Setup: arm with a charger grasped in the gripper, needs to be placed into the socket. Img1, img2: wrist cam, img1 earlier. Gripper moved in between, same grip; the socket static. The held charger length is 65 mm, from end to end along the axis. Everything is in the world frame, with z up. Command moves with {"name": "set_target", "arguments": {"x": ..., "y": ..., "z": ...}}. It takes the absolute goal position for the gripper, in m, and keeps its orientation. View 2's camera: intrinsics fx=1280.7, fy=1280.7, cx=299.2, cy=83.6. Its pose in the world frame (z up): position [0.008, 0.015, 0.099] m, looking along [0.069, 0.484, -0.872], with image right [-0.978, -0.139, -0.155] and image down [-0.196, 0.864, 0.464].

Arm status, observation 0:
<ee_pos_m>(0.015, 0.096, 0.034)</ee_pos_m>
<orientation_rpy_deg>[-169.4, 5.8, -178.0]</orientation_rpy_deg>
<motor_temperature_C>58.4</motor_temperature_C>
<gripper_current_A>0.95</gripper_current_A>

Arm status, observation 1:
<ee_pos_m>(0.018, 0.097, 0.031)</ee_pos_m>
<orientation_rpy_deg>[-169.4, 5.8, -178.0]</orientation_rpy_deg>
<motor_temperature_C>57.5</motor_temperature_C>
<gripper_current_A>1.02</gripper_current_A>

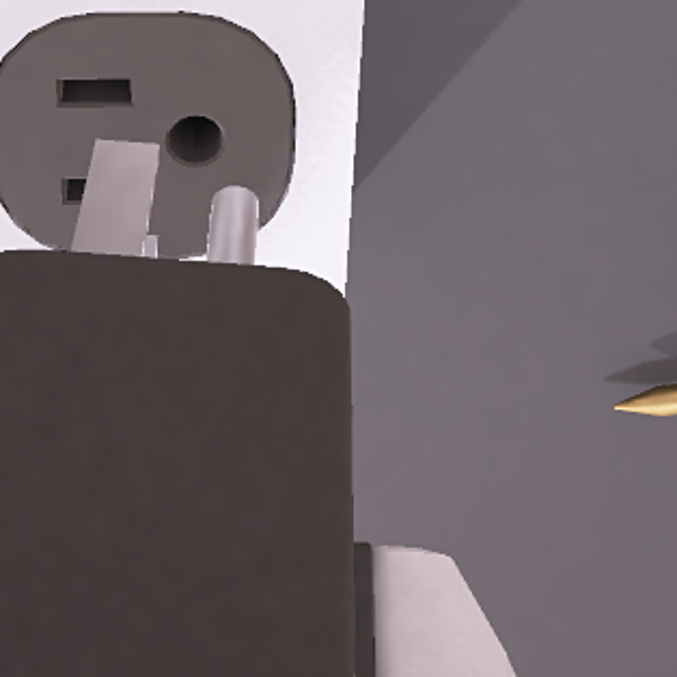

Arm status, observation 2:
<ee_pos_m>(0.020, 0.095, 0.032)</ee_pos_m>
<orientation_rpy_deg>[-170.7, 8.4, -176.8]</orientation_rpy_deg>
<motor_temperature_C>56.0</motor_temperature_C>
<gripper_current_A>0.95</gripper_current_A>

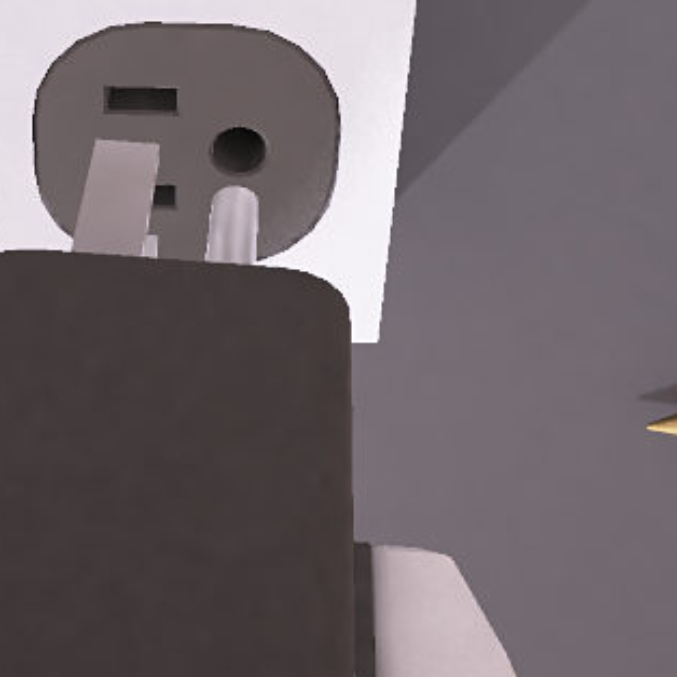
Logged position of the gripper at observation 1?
(0.018, 0.097, 0.031)
